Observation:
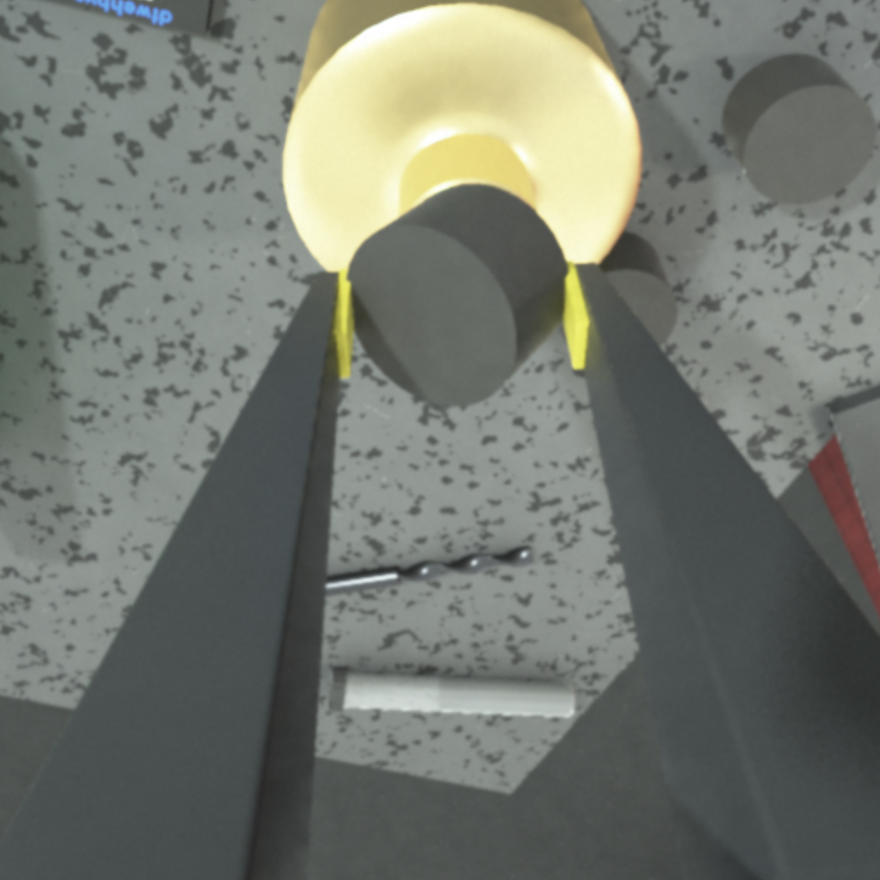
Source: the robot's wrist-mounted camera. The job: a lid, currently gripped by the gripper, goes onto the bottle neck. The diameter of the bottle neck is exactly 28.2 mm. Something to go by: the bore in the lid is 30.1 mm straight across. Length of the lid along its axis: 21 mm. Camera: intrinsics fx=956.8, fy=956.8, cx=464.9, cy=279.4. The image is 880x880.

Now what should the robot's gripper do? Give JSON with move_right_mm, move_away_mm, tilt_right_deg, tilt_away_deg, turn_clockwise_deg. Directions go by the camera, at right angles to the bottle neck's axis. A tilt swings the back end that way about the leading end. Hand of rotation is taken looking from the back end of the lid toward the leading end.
{"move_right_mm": -2.6, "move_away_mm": 1.3, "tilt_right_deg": 32, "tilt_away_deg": 11, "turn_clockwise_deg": 0}
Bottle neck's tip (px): [470, 244]
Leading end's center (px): [487, 268]
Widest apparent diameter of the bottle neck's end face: 139 px
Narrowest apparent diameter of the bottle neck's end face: 116 px
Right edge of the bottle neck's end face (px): [539, 236]
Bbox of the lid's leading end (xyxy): [410, 182, 570, 349]
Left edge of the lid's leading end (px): [411, 259]
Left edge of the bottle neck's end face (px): [401, 252]
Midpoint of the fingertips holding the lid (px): [457, 285]
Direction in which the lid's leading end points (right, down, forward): [0.50, -0.40, 0.77]
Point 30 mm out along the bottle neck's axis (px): [480, 339]
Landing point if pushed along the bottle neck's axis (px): [483, 237]
